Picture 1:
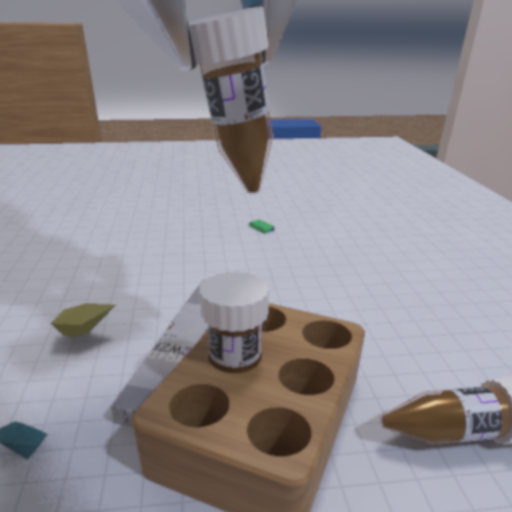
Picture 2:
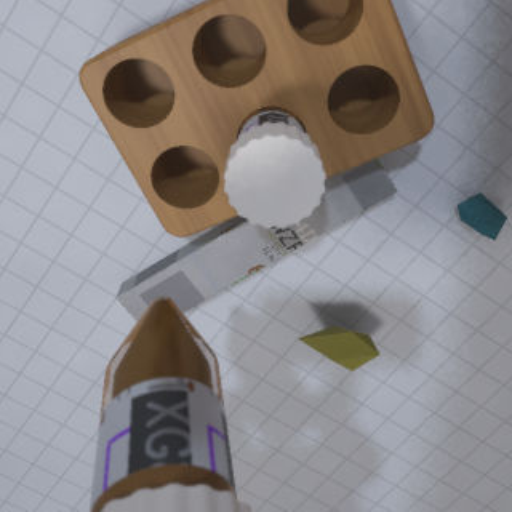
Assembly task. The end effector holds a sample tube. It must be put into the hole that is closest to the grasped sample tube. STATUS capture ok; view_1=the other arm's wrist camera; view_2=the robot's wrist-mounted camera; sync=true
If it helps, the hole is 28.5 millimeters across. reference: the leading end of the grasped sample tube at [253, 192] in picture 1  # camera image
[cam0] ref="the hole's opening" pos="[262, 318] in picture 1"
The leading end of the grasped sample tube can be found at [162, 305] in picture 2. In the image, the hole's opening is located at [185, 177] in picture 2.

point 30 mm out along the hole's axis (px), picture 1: [264, 274]
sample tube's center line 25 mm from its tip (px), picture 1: [244, 141]
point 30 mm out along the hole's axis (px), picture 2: [173, 211]
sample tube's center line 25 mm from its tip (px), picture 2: [162, 378]
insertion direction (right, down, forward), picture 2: [0.01, -0.31, 0.95]
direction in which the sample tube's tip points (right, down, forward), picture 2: [-0.17, -0.38, 0.91]
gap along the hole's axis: 76.2 mm
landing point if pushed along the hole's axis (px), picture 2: [194, 189]
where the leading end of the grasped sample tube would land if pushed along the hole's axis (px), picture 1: [252, 316]

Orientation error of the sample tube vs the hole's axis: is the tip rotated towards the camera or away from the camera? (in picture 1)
away

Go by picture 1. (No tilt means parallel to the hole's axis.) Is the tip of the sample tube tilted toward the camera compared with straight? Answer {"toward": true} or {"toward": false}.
{"toward": false}

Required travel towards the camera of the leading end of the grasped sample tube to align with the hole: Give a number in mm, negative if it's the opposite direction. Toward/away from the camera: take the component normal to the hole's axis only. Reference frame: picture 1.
1.5

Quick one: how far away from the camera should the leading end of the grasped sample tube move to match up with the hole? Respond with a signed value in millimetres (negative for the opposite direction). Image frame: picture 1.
-1.5

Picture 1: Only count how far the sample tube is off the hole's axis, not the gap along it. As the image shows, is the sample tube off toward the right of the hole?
No
